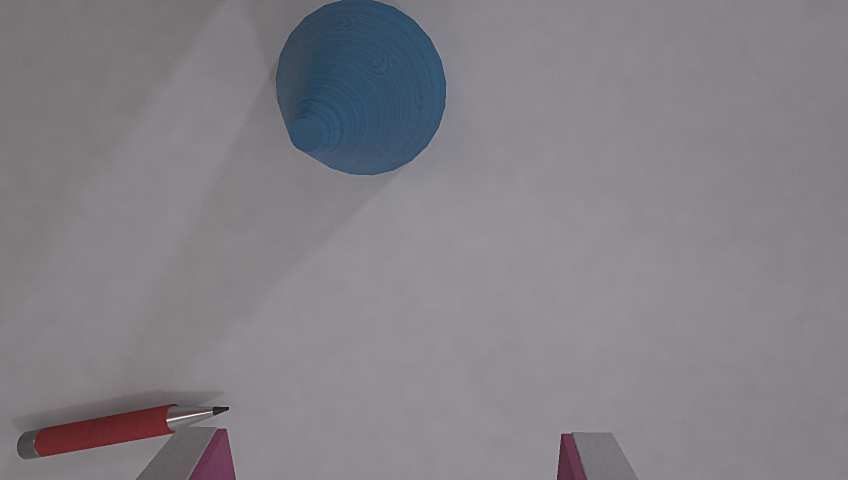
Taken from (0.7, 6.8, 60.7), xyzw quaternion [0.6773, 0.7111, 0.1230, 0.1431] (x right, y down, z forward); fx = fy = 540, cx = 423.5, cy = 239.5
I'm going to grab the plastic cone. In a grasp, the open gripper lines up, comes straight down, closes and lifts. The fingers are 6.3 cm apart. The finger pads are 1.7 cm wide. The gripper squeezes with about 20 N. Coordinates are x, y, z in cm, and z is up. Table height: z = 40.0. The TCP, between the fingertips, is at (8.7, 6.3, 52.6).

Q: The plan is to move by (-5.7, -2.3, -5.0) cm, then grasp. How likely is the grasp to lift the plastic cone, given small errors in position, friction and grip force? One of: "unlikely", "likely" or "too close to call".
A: likely
